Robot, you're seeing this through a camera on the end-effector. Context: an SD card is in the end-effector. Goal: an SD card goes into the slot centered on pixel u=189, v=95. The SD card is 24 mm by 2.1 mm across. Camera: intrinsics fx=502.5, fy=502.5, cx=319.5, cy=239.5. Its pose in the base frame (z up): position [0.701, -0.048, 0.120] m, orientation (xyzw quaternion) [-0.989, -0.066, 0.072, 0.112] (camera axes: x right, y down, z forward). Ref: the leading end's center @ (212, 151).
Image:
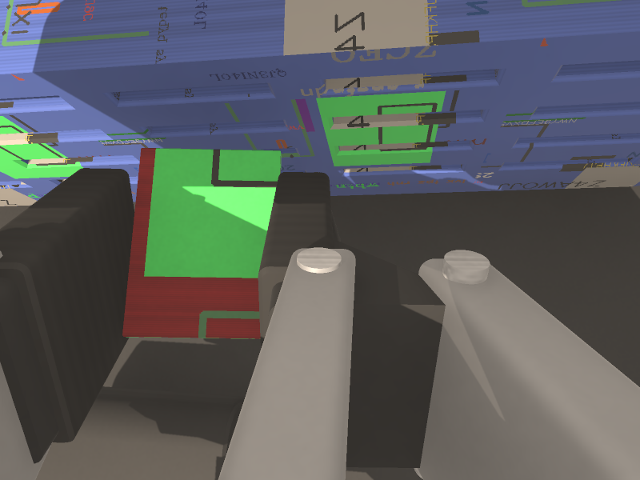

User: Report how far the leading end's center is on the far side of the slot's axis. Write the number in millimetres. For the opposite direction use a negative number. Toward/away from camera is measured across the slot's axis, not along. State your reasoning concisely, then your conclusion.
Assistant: Leading end at (212, 151), slot at (189, 95)
Gap along the axis ≈ 4.5 mm
Pushed straight in, it lands at (213, 127)
Its miss has a component of 28.3 px further from the camera
Scale that way ≈ 2.79 px/mm
Offset = 28.3 / 2.79 = 10.1 mm
So: 10.1
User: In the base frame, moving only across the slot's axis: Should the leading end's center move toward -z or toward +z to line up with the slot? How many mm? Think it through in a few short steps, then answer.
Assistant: Move to the right ≈ -4.2 mm, along [0.92, 0.13, -0.37]
Move further from the camera ≈ -10.1 mm, along [-0.37, -0.05, -0.93]
z: -4.2 × -0.37 + -10.1 × -0.93 = 10.9 mm
So: +z, 10.9 mm
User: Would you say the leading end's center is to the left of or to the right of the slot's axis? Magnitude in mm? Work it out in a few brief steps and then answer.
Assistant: Leading end at (212, 151), slot at (189, 95)
Gap along the axis ≈ 4.5 mm
Pushed straight in, it lands at (213, 127)
Its miss has a component of 26.2 px to the right
Scale that way ≈ 6.22 px/mm
Offset = 26.2 / 6.22 = 4.2 mm
So: right, 4.2 mm
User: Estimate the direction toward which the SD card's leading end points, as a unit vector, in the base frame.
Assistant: [-0.13, 0.99, 0.01]
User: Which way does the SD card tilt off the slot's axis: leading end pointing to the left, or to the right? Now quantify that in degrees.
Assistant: 0 degrees
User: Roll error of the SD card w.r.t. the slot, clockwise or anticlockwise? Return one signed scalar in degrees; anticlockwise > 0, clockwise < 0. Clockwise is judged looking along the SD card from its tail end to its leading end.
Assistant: -8
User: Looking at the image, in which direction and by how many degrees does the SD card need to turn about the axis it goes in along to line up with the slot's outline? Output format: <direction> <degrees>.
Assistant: counterclockwise 8
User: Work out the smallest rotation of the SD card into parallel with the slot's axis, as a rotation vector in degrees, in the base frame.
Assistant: [0, 0, 0]
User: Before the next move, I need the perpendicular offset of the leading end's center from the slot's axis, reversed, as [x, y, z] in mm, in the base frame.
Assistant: [-0.1, 0.0, 11.0]
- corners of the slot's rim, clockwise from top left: (108, 94), (266, 85), (271, 96), (118, 105)
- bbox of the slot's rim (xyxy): [108, 85, 271, 105]
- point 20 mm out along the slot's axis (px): (180, 219)
